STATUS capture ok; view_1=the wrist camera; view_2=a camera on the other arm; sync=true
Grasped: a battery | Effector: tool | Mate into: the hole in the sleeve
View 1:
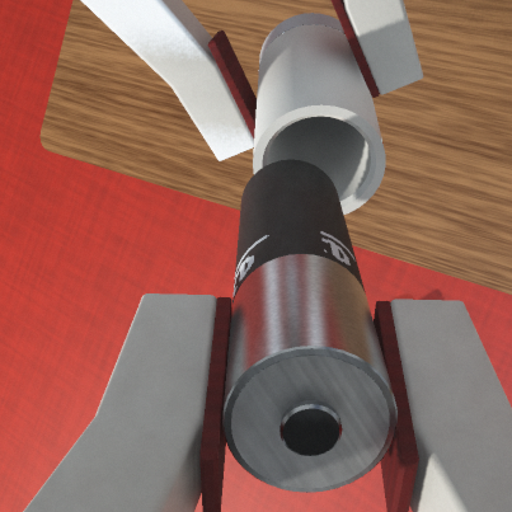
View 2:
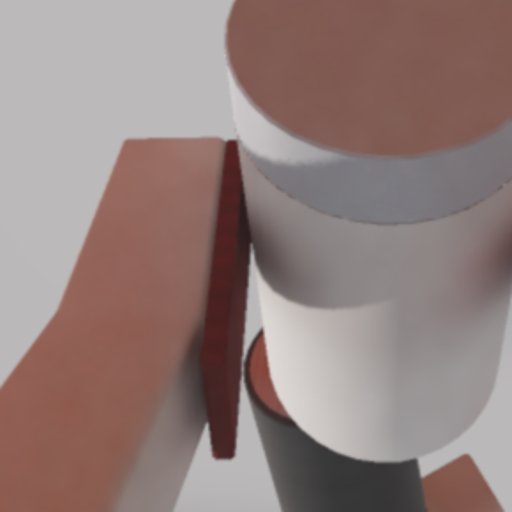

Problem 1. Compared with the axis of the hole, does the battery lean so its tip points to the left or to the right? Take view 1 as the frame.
Left
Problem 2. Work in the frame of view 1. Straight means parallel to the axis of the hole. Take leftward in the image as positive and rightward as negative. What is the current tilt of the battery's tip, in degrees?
2.0°
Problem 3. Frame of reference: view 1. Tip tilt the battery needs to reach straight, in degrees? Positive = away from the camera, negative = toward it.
-13.2°
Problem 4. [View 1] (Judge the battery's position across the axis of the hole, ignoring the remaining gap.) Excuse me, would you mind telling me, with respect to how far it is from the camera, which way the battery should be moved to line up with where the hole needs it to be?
Nearer the camera
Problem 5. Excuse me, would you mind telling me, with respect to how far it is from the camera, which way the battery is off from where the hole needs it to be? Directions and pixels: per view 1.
Too far from the camera
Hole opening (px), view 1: (319, 165)
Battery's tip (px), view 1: (290, 205)
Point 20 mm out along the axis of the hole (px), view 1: (324, 226)
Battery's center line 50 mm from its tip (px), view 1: (303, 348)
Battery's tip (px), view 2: (320, 357)
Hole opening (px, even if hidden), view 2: (383, 344)
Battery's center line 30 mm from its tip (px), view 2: (355, 509)
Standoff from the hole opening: 6.6 mm
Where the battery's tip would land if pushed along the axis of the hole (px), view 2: (318, 328)
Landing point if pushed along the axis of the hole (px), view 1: (289, 187)
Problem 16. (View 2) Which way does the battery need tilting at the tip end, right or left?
Right
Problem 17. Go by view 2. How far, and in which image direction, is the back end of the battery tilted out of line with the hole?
6.7° to the right
